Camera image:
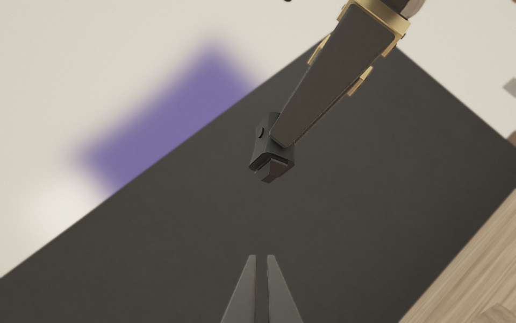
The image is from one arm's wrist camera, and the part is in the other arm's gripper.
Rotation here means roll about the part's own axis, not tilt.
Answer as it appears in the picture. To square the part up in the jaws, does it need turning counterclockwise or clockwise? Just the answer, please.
counterclockwise
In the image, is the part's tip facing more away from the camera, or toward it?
toward
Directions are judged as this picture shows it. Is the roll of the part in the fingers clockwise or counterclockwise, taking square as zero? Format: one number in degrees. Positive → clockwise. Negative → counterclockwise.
+7
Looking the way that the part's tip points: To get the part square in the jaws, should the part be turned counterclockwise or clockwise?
clockwise
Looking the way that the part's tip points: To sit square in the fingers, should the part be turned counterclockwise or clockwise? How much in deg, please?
clockwise, 7°
